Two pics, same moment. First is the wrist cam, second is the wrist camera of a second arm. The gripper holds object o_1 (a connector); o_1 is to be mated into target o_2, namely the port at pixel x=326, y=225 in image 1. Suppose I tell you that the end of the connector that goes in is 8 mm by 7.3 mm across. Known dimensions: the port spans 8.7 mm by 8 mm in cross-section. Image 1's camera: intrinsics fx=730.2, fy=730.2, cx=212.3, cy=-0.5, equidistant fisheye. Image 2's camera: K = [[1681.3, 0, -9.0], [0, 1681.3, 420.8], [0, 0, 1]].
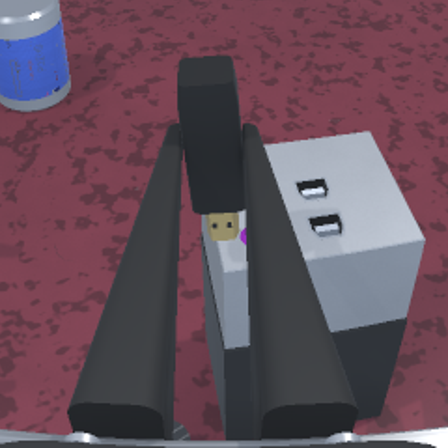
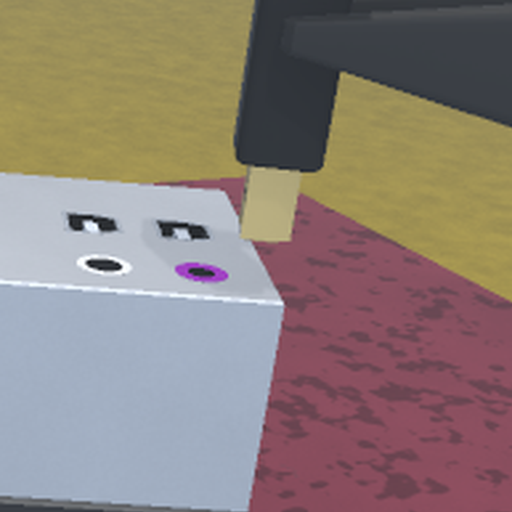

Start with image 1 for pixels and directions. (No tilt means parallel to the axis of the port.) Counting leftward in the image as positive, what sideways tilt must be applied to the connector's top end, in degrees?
-4°

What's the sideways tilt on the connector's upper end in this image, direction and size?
Left, 4°

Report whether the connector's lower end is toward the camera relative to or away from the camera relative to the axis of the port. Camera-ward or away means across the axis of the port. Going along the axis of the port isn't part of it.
toward

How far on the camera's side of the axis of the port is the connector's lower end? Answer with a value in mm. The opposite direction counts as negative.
13.4

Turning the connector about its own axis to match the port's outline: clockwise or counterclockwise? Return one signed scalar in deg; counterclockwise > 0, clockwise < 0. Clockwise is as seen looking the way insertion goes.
8

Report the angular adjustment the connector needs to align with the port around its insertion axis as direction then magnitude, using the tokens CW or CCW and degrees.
CCW 8
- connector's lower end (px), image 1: (223, 231)
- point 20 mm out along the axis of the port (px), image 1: (332, 171)
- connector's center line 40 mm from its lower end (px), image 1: (209, 104)
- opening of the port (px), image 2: (183, 230)
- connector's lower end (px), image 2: (264, 232)
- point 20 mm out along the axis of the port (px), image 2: (201, 112)
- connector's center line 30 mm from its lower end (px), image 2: (297, 31)
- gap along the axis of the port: 10.4 mm
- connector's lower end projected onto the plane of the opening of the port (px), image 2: (252, 298)
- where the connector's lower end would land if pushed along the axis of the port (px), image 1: (224, 257)

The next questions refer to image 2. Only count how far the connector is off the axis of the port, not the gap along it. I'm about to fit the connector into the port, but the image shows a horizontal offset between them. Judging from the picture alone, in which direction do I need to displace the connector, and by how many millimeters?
Left, 12.4 mm.
